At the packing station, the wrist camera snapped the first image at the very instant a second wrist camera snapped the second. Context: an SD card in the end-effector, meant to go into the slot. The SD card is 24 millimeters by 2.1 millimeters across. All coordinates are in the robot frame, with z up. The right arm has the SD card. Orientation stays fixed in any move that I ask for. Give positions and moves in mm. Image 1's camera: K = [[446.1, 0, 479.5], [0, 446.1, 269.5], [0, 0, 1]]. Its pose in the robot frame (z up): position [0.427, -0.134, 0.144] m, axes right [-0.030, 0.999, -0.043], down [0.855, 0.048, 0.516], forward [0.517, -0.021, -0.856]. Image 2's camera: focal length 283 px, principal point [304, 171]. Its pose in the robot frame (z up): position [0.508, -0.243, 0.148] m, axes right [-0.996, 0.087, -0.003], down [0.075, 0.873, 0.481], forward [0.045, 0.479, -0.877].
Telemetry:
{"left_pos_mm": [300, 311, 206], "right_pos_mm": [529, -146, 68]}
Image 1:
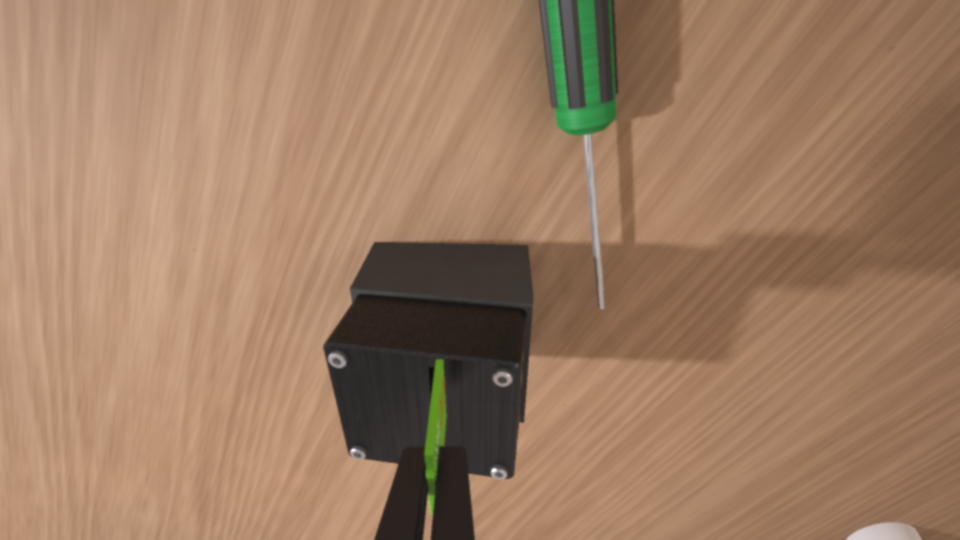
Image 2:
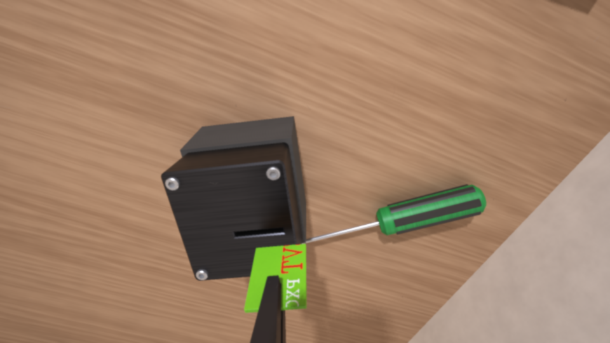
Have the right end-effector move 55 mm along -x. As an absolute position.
[474, -146, 68]
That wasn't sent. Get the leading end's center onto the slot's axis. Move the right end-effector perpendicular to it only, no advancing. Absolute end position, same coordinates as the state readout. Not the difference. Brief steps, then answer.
Now at [529, -146, 68]
Move by [12, -4, 0]
x: 529 + 12 = 541
y: -146 - 4 = -150
z: 68 + 0 = 68
Answer: [541, -150, 68]
